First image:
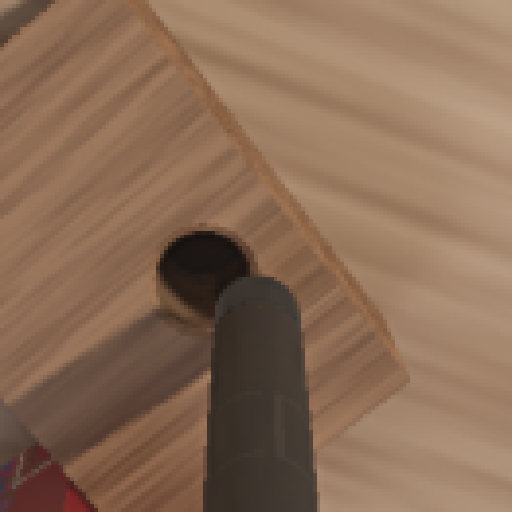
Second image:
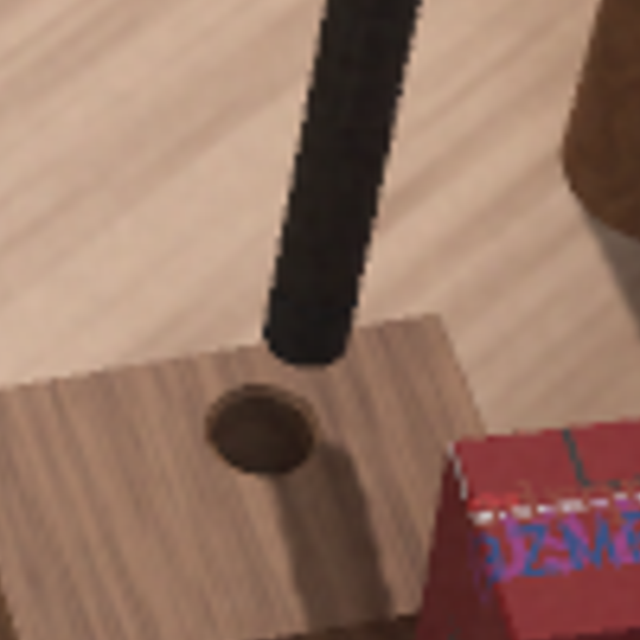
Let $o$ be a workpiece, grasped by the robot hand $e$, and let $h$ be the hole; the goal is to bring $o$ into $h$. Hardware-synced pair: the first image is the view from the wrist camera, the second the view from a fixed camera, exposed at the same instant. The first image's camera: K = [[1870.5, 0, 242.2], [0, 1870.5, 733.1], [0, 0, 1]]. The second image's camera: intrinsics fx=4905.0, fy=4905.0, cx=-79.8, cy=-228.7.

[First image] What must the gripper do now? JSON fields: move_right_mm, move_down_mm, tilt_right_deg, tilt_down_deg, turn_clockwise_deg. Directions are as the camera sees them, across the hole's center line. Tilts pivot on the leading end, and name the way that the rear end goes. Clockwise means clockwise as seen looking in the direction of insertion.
{"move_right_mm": -5.9, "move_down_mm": -1.8, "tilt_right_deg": 2, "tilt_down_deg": -3, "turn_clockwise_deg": 0}
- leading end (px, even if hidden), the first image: (257, 316)
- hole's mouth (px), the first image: (203, 281)
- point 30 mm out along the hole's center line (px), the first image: (205, 340)
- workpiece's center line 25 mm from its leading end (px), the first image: (258, 382)
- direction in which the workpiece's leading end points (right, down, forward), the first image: [0.00, -0.46, 0.89]
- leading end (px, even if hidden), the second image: (305, 339)
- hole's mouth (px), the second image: (263, 430)
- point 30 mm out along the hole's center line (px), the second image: (284, 256)
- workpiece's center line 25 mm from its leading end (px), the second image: (333, 199)
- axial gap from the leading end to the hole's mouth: 10.5 mm
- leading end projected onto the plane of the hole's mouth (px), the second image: (297, 398)
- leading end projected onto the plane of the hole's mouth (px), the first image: (254, 297)
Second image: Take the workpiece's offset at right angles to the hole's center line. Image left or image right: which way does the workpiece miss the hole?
Image right
